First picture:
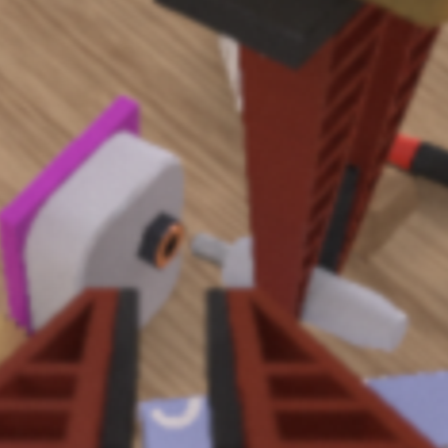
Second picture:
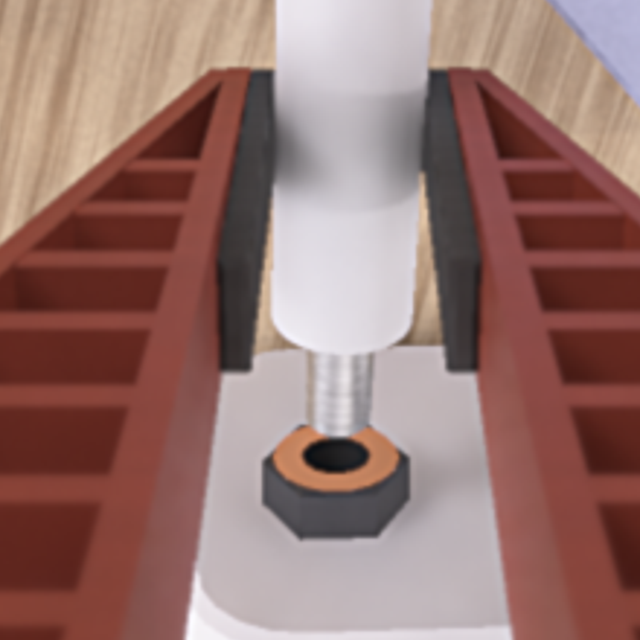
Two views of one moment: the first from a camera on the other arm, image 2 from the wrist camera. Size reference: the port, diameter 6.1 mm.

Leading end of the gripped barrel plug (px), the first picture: [194, 242]
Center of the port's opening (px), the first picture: [170, 245]
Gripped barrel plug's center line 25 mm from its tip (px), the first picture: [292, 286]
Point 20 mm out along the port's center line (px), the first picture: [246, 284]
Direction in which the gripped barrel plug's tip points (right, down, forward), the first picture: [-0.81, -0.40, 0.43]
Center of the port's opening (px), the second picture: [335, 455]
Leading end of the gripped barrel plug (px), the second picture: [338, 423]
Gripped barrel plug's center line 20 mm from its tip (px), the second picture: [345, 217]
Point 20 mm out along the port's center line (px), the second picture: [335, 249]
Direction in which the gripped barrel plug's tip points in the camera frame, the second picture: [-0.03, 0.88, 0.47]
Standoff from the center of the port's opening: 6.3 mm
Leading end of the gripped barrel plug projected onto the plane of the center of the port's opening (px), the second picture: [338, 488]
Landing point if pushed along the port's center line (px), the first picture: [170, 230]
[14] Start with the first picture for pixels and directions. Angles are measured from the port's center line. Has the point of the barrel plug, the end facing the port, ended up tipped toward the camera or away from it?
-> Away from it
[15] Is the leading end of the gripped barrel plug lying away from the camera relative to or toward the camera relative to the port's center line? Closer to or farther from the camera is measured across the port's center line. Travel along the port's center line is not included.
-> Toward
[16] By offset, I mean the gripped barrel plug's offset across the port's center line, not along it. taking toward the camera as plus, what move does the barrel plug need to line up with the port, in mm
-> -4.0 mm
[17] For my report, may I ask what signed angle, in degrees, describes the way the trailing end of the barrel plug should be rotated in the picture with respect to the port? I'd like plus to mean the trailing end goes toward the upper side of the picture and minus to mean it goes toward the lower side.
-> -2°
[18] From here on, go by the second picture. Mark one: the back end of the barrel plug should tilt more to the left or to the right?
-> left
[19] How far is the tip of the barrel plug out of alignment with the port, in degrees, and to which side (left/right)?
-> 2 degrees, left
